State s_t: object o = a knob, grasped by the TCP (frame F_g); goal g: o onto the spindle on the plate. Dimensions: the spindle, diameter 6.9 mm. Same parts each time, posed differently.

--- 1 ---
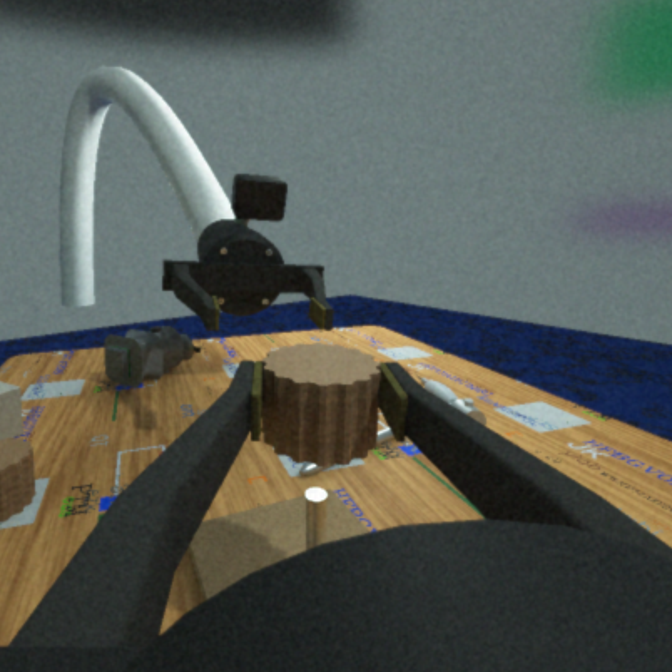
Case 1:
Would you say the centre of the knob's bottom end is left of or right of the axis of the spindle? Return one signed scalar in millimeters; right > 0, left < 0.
1.0
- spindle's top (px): (316, 494)
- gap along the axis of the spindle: 24.7 mm

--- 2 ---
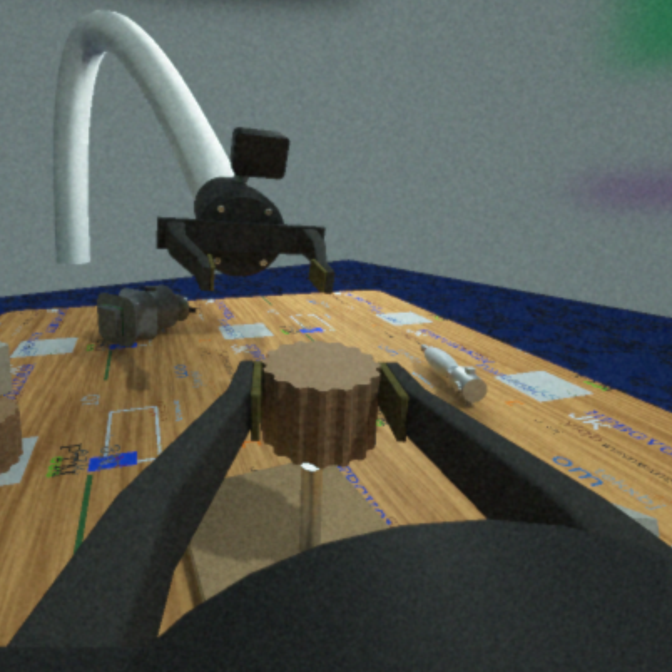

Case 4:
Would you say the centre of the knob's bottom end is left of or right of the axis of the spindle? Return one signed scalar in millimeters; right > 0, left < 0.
1.6
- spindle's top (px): (312, 463)
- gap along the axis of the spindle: 10.8 mm

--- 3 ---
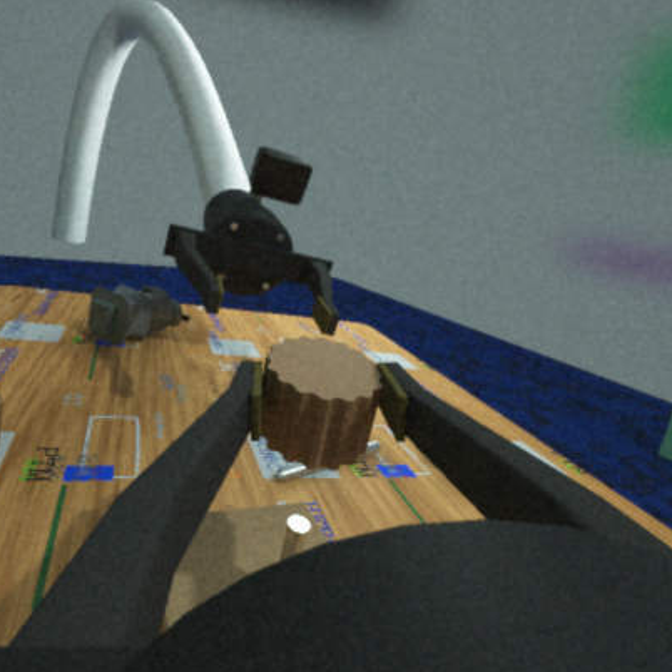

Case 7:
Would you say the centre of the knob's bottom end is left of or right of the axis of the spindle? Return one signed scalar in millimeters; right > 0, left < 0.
-2.6
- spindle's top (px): (298, 523)
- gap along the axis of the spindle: 28.6 mm

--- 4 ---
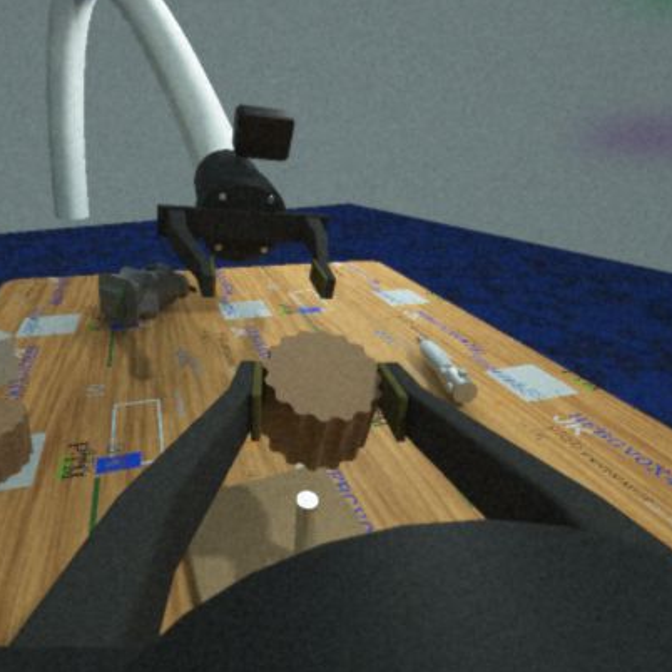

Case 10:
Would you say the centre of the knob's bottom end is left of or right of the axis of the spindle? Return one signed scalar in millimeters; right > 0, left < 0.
-0.2
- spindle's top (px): (307, 499)
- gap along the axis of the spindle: 28.4 mm

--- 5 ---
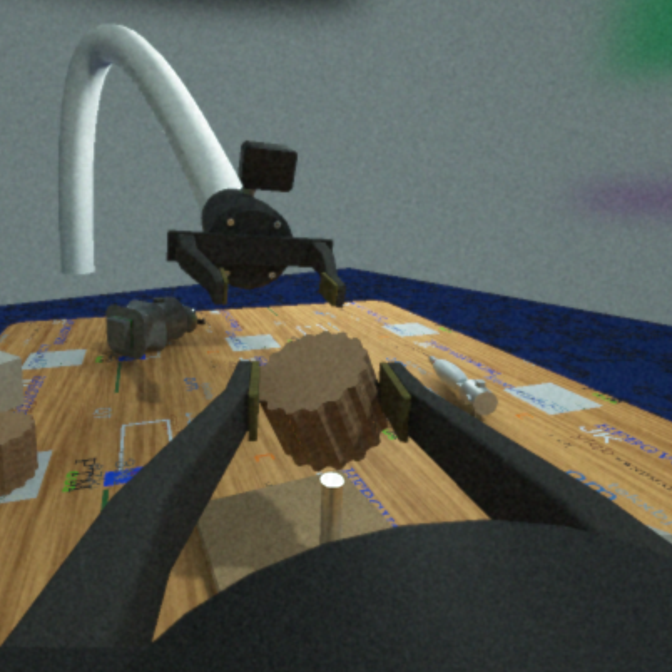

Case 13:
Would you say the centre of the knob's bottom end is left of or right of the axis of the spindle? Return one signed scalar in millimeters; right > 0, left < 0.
-0.3
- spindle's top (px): (332, 479)
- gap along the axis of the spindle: 17.8 mm

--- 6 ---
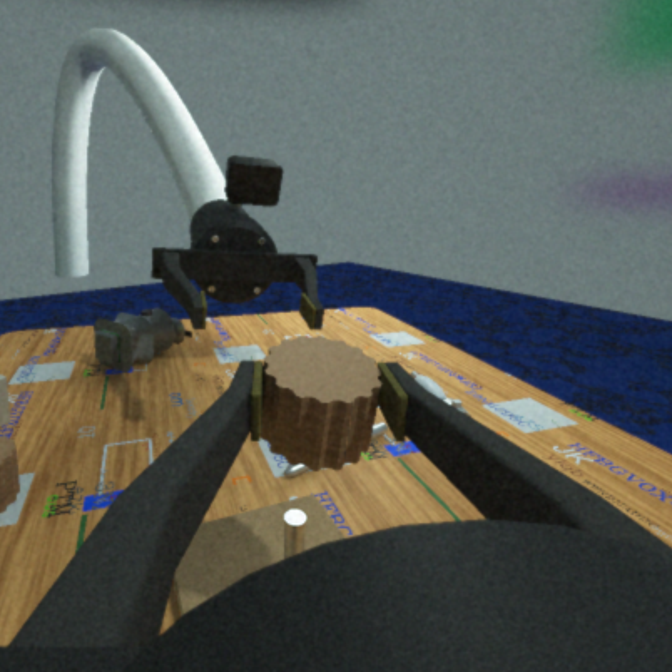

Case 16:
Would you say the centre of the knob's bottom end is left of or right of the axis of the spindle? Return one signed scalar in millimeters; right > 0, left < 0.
5.3
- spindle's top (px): (295, 517)
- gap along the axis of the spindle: 31.9 mm

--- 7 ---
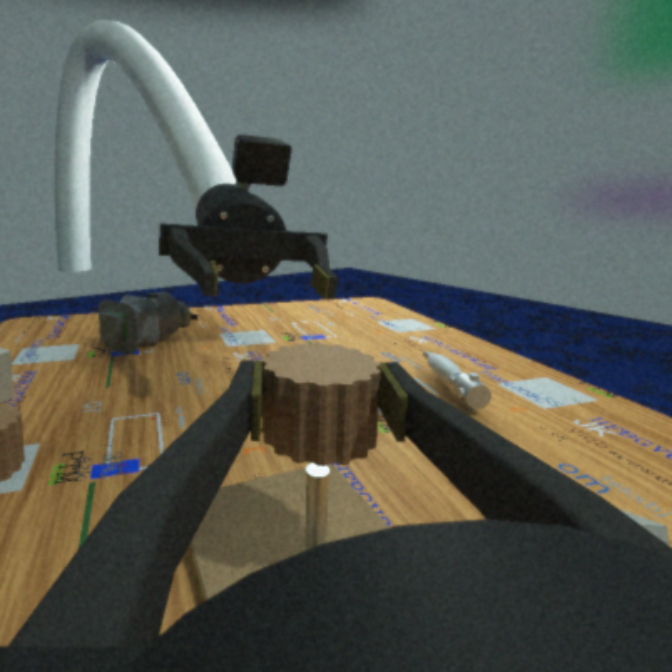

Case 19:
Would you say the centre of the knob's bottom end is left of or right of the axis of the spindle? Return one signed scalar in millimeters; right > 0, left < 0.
0.0
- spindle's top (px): (317, 469)
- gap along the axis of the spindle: 12.1 mm

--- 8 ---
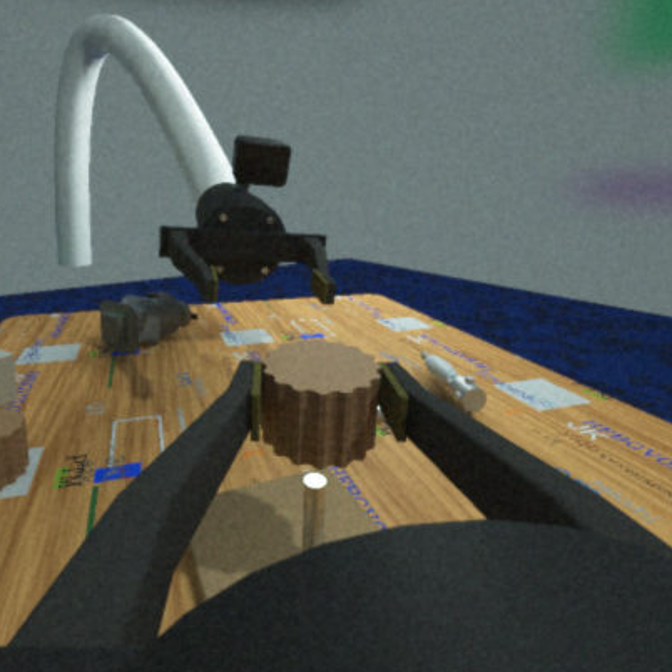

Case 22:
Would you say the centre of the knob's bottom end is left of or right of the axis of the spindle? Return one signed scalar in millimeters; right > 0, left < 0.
0.4
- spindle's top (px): (314, 480)
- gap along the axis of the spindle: 17.9 mm
